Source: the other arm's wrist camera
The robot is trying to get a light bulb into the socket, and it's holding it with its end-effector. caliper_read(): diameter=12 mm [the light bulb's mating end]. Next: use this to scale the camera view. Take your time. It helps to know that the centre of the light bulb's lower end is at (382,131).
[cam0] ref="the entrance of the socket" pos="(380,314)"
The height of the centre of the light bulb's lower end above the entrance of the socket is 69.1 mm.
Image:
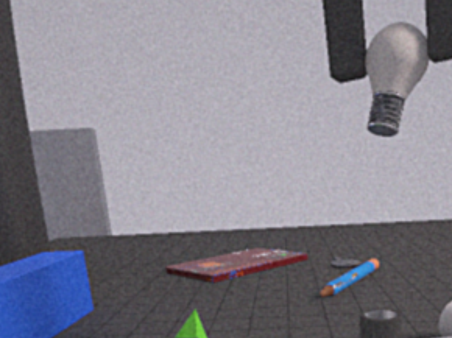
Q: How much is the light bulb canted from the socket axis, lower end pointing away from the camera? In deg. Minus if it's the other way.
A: -17.8

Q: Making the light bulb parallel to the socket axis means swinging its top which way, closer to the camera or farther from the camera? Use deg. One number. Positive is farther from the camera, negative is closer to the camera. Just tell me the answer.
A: -17.8

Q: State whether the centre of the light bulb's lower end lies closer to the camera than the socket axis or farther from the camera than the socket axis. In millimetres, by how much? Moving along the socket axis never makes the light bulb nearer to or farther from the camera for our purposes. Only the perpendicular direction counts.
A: 1.3 mm farther
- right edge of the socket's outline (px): (396,314)
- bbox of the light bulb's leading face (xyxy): [366, 124, 397, 137]
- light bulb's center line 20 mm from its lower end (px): (393,75)
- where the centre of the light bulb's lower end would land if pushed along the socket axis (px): (379,313)
